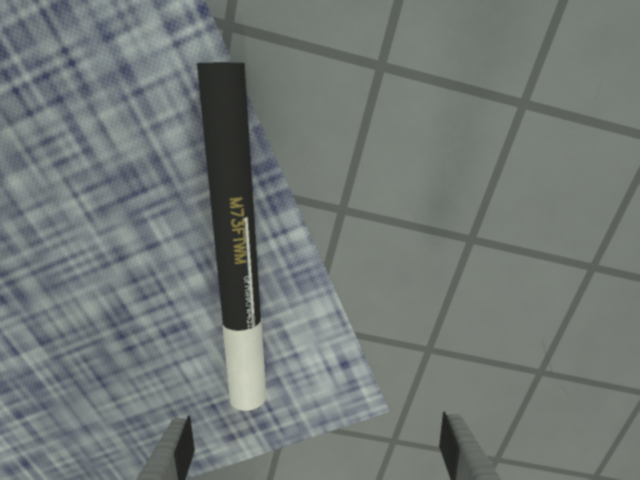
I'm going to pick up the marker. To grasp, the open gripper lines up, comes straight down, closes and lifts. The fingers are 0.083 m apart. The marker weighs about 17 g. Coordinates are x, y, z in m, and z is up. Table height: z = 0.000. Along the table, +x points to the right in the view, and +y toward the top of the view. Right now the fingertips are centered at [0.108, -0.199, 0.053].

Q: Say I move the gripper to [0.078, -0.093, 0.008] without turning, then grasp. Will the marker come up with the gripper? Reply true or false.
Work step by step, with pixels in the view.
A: Open fingertips: [106, 91] and [346, 90]
Their height above the table: 0.008 m
Way in: clear.
The fingers overlap it by 0.008 m from their tips.
Width at the pads: 0.015 m
Once gripped, the pads press on it about 5° from head-on.
Weight: about 17 g
Center of mass: [236, 255], 0.062 m horizontally from the middle of where it's gripped
The pads can hold that.
Answer: true

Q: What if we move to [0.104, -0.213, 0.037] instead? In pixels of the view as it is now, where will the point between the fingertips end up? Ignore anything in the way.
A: [305, 426]

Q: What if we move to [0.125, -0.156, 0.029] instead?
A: [364, 281]

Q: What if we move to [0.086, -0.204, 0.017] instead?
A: [263, 372]

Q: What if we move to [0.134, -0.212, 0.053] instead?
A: [393, 459]
